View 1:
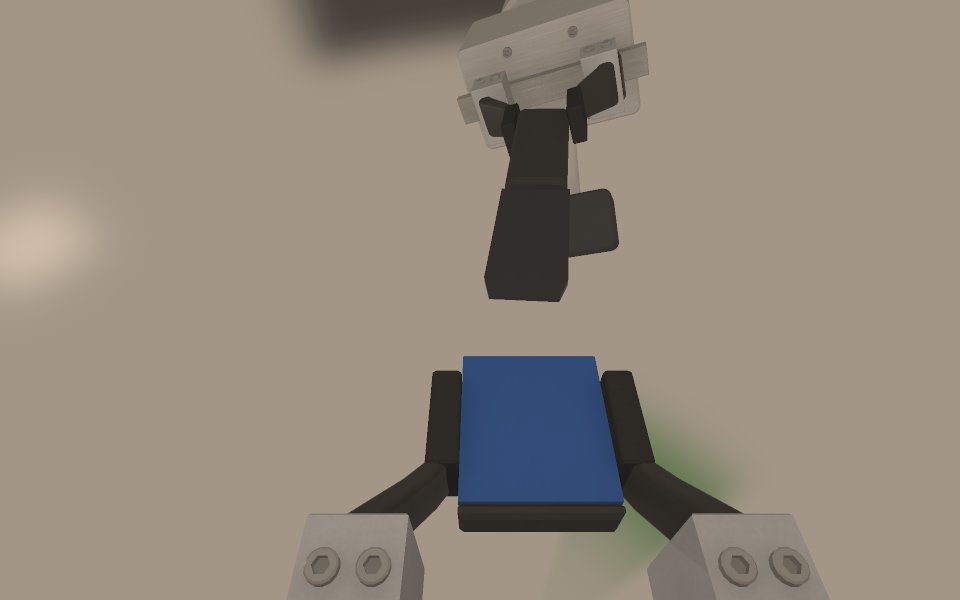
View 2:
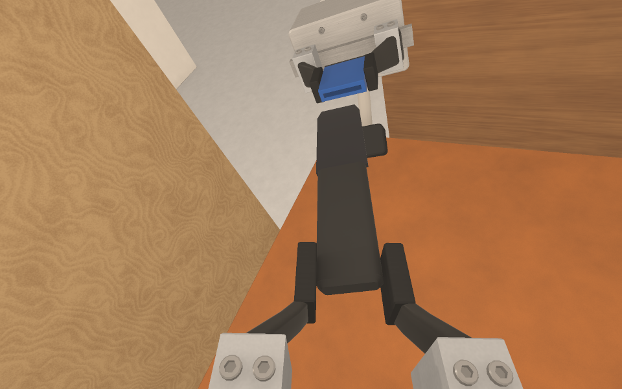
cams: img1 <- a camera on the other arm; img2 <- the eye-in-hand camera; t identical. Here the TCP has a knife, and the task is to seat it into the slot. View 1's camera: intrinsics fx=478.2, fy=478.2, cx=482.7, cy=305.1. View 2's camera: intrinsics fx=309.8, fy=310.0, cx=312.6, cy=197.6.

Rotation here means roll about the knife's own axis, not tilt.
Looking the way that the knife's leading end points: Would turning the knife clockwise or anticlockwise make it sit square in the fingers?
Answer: clockwise

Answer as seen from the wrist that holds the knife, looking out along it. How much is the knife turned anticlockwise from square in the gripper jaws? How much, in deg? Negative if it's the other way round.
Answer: +15
